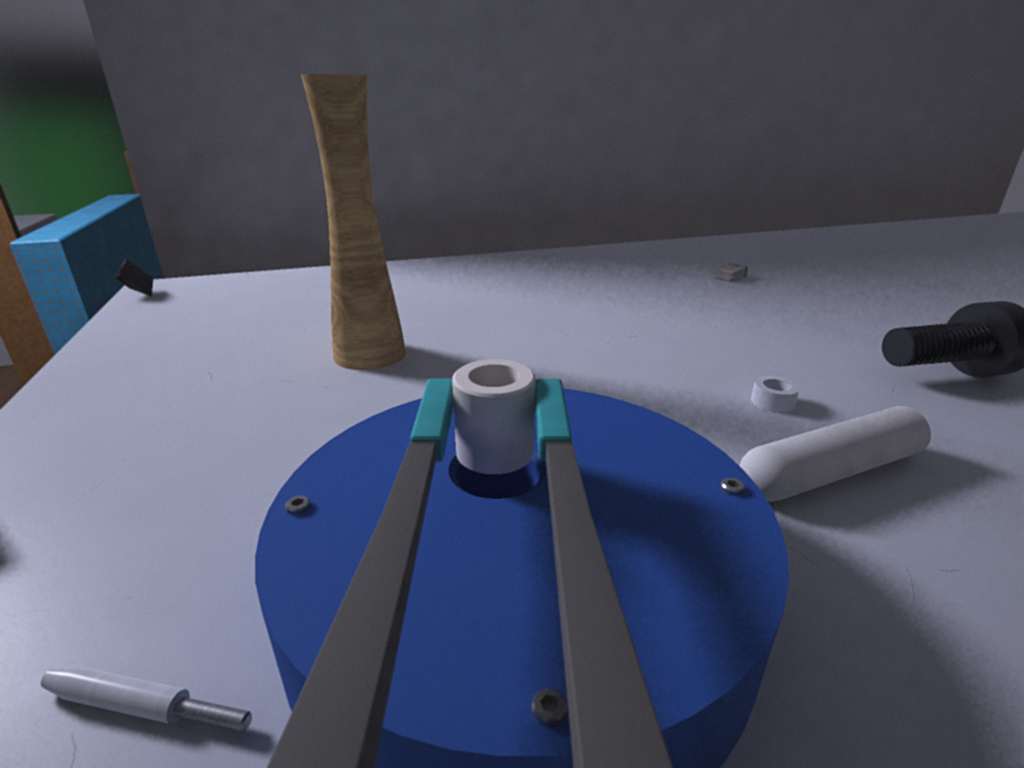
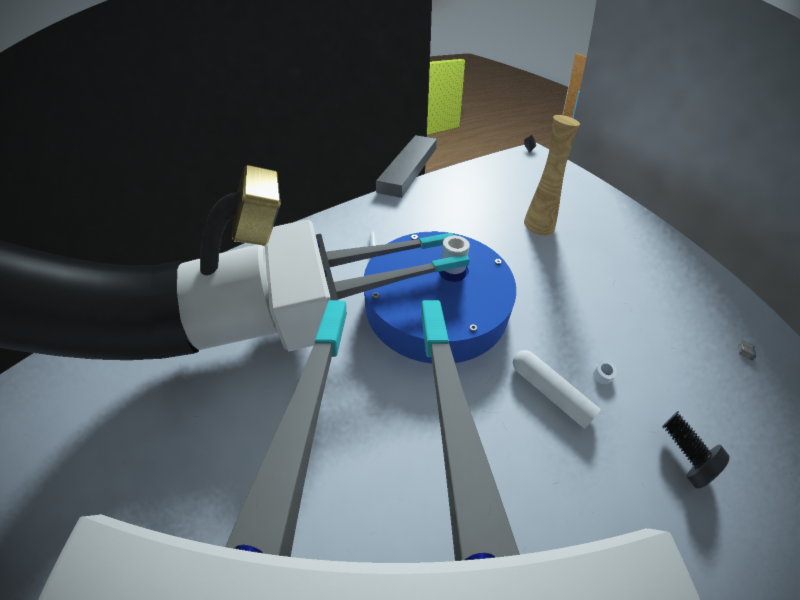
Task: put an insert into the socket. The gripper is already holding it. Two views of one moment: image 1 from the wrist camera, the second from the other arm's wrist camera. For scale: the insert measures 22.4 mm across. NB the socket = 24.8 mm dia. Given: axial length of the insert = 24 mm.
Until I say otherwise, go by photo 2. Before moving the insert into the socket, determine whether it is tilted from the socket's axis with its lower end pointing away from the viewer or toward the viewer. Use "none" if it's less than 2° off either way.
none
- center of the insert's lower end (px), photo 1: [495, 450]
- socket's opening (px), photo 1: [497, 467]
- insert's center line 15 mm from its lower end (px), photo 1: [494, 405]
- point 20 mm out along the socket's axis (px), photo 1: [496, 408]
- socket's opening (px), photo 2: [452, 270]
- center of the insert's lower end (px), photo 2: [453, 265]
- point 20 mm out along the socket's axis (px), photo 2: [455, 253]
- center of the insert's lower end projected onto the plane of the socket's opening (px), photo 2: [452, 269]
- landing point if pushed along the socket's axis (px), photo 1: [495, 467]
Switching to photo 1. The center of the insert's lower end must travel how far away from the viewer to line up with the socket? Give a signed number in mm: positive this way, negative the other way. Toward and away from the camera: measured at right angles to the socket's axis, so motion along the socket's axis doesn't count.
-0.2
